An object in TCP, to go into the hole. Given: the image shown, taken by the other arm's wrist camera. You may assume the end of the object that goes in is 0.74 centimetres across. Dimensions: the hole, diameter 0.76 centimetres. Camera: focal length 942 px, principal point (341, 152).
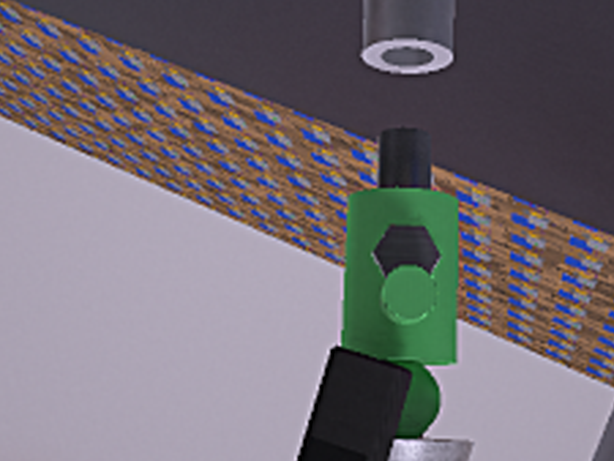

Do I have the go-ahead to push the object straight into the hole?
Yes. It's lined up and straight, so push it straight in.

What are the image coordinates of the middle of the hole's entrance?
(407, 57)

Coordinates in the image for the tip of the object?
(405, 135)

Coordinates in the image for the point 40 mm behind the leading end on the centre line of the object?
(396, 434)

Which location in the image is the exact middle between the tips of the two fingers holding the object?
(391, 365)

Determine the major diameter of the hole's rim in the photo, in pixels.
54 px

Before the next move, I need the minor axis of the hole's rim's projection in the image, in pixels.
20 px

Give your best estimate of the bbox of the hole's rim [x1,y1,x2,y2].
[380, 46, 434, 66]

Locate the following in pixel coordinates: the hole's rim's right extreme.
(434, 57)

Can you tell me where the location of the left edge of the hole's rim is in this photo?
(380, 56)

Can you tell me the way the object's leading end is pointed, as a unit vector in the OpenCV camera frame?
[0.05, -0.96, 0.27]

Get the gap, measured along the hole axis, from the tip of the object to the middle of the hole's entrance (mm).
12 mm

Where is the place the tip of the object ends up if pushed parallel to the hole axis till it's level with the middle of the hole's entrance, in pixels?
(407, 57)

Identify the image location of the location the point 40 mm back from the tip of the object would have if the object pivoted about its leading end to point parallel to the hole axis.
(396, 434)
